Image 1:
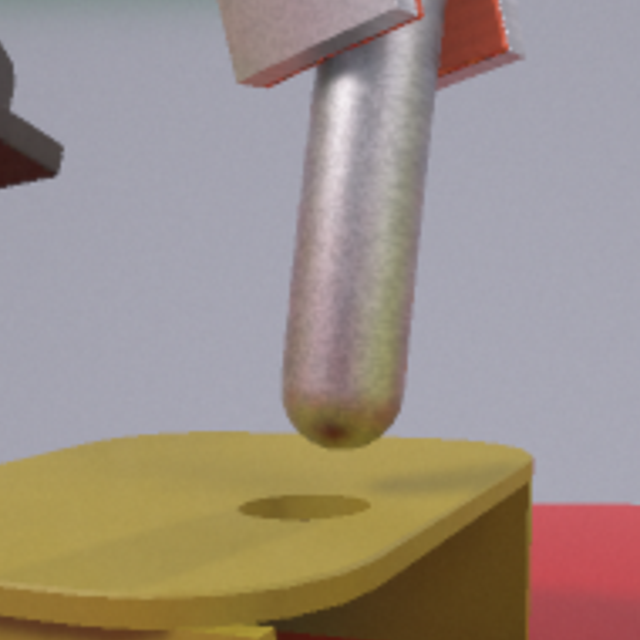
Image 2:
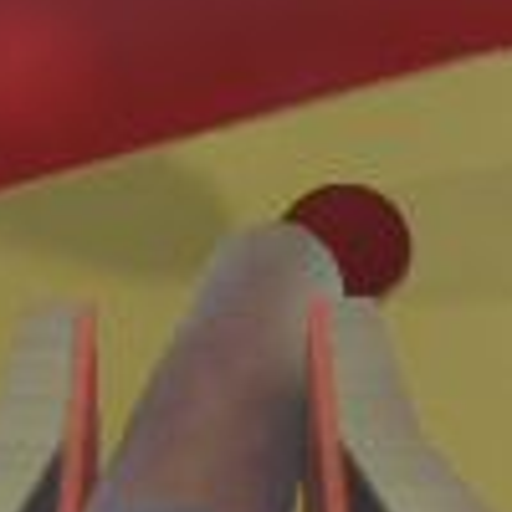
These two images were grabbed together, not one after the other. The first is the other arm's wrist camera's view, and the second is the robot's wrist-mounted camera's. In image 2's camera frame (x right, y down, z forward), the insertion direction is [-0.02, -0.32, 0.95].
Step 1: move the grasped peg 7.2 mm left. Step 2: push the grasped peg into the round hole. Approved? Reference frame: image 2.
Not yet. That move goes the wrong way. Tilt the grasped peg's rear end 7.0° right and 2.9° away from the camera, pivoting on its tip. Move the grasped peg 7.2 mm right. Then push it straight in.
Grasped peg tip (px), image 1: (337, 449)
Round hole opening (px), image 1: (304, 506)
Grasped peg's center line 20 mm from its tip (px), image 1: (353, 279)
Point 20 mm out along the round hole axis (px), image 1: (301, 327)
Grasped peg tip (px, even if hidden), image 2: (277, 274)
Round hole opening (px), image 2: (342, 251)
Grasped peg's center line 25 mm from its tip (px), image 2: (253, 343)
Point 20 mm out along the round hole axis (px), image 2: (356, 306)
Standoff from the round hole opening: 5.6 mm
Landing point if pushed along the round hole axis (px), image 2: (275, 259)
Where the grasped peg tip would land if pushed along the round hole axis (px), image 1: (337, 495)
